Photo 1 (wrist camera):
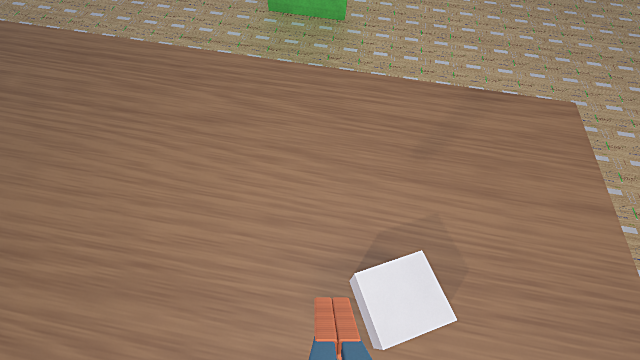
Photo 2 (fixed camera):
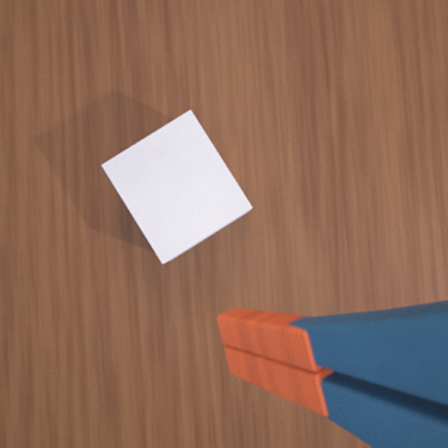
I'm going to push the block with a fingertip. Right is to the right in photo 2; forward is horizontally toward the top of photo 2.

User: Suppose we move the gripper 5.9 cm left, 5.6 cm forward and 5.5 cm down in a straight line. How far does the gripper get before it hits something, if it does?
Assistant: All the way
